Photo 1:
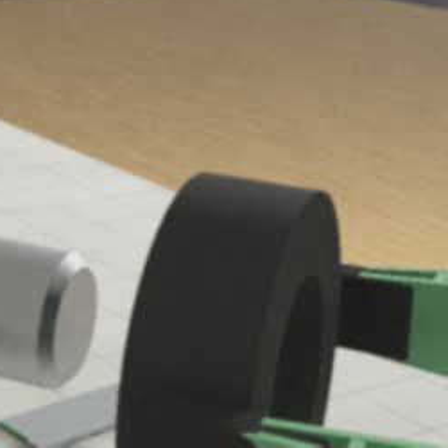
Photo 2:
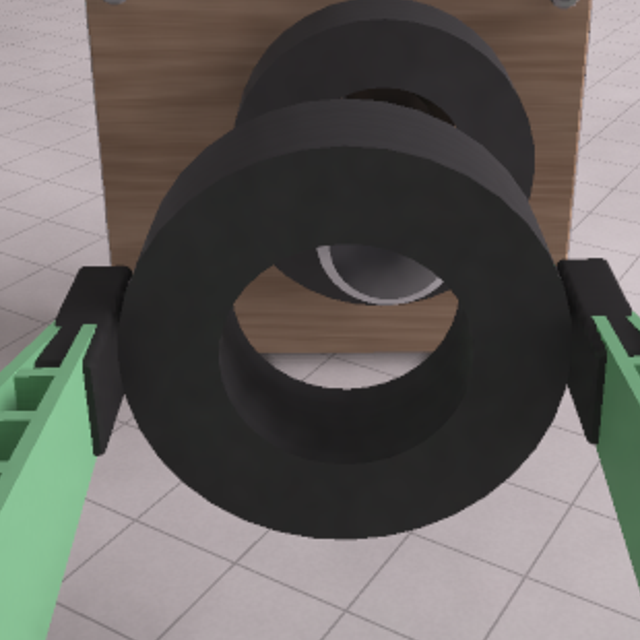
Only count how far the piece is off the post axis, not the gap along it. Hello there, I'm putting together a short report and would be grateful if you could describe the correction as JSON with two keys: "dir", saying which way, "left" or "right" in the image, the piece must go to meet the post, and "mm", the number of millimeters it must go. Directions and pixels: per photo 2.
{"dir": "right", "mm": 6.7}
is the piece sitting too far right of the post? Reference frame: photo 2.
no
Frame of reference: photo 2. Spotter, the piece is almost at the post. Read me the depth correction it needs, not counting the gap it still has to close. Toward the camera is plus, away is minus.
-2.6 mm
